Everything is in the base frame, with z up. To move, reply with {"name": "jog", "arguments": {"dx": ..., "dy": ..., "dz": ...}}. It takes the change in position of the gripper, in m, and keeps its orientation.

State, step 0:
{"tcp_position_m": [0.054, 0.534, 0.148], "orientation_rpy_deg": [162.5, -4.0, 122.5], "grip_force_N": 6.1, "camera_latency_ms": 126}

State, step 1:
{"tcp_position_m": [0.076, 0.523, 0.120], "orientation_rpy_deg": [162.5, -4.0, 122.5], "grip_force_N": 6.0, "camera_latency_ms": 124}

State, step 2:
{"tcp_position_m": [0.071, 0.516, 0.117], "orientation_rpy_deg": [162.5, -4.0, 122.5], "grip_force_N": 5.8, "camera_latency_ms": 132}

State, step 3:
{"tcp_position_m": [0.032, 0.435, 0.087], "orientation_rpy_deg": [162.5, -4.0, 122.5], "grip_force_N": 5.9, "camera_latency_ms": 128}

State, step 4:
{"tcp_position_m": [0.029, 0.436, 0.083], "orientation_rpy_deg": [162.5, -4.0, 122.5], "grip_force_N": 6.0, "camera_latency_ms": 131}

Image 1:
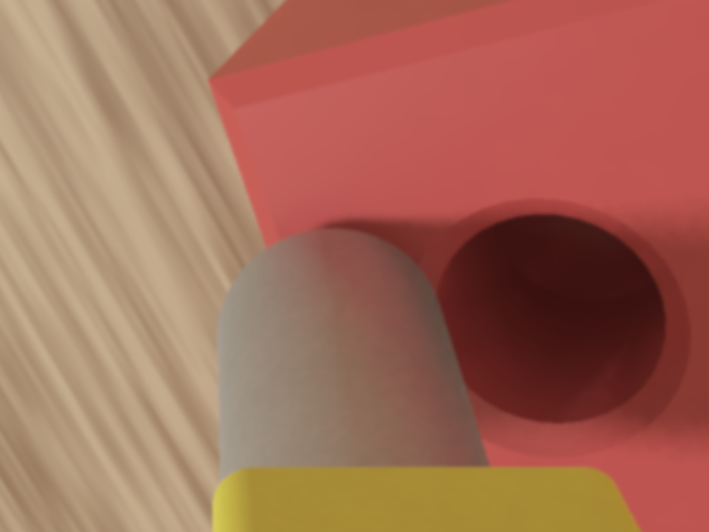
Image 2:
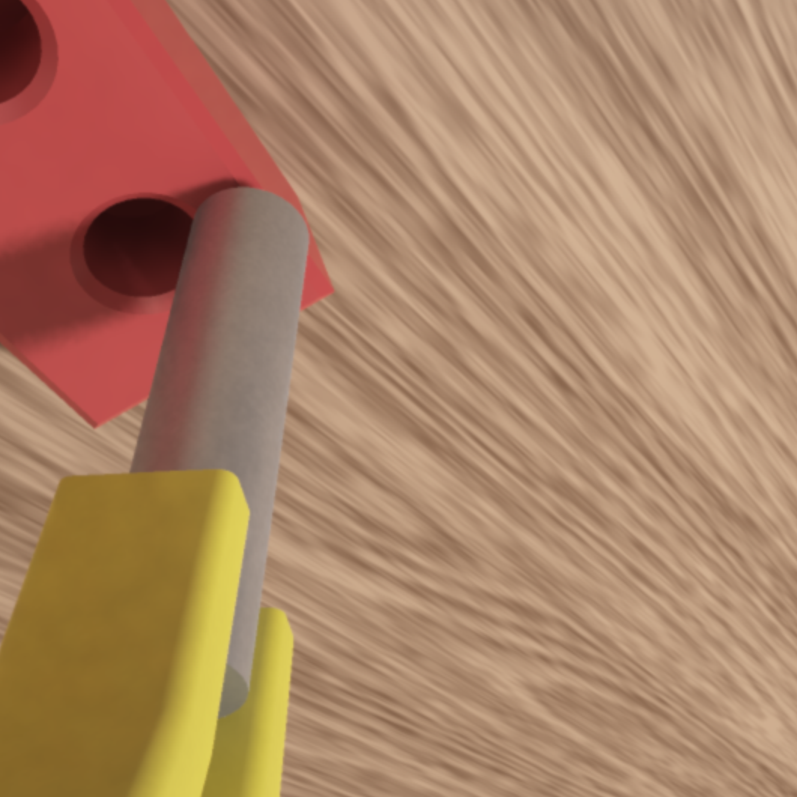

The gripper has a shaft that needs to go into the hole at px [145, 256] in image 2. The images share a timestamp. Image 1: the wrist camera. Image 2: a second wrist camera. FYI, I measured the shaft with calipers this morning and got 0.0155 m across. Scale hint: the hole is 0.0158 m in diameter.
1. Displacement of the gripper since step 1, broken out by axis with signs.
[-0.047, -0.087, -0.037]
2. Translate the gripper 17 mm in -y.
{"name": "jog", "arguments": {"dx": 0.000, "dy": -0.017, "dz": 0.000}}
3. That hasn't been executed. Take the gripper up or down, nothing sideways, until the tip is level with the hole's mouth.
{"name": "jog", "arguments": {"dx": 0.000, "dy": 0.000, "dz": -0.003}}
